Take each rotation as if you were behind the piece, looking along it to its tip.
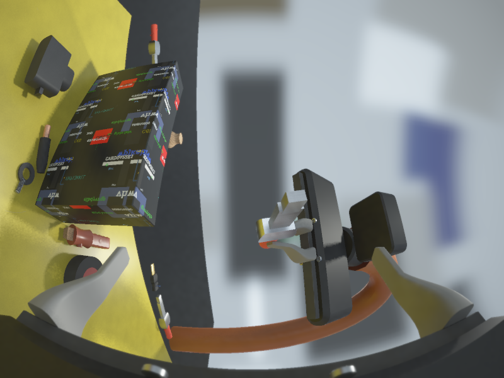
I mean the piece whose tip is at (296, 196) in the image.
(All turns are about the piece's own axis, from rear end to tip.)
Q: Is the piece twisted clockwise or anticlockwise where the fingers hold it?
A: Clockwise
